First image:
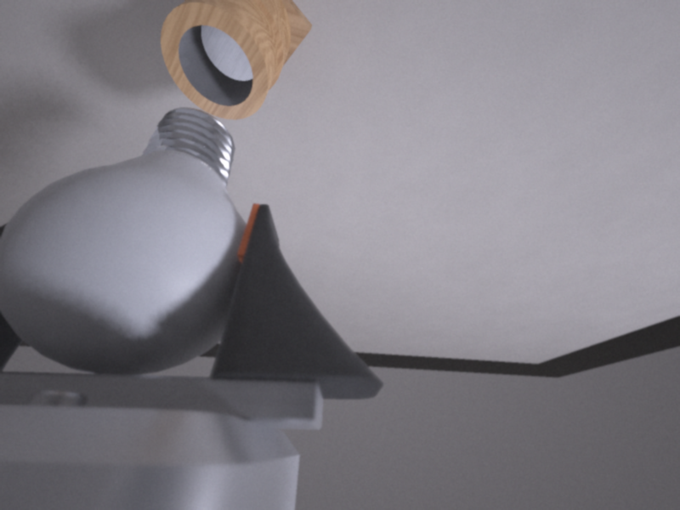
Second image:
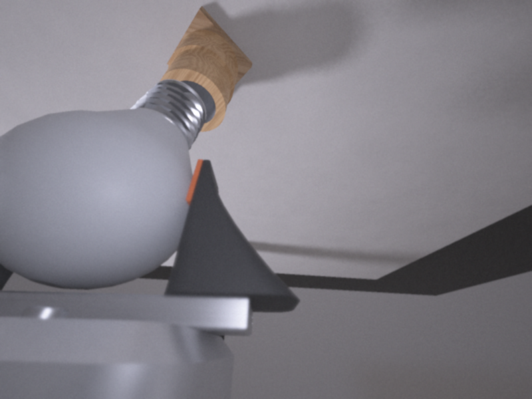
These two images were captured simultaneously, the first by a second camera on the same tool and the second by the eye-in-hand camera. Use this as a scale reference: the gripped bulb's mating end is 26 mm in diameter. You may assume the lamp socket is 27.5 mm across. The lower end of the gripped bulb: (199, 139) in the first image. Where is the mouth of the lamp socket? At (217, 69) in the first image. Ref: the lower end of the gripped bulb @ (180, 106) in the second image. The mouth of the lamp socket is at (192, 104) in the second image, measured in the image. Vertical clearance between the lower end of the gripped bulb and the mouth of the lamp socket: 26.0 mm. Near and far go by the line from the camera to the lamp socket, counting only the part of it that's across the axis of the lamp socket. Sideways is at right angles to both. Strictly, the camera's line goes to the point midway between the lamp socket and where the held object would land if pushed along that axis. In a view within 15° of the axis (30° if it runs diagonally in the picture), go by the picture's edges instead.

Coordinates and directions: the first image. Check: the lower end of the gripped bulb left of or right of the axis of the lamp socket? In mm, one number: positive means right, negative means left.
7.3
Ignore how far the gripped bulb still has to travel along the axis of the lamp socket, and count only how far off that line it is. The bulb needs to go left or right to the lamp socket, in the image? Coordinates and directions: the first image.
Left
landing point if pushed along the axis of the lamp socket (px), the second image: (193, 80)
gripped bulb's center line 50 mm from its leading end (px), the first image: (161, 246)
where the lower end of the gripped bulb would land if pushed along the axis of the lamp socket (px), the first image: (219, 106)
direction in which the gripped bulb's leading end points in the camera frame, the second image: [0.14, -0.78, 0.61]
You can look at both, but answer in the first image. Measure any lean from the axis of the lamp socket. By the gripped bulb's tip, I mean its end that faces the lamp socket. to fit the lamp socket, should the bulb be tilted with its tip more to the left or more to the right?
right
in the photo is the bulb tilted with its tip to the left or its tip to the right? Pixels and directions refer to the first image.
left
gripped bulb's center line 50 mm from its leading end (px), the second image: (123, 183)
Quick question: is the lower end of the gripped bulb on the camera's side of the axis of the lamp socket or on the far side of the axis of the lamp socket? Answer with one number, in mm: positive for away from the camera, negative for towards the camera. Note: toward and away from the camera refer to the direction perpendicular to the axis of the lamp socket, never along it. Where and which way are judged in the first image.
12.6
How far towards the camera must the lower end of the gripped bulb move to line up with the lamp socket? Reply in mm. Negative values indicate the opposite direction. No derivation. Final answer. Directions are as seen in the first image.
12.6
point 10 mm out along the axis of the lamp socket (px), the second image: (188, 113)
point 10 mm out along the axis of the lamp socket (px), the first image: (209, 80)
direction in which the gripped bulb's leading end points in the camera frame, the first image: [-0.09, -0.83, 0.55]
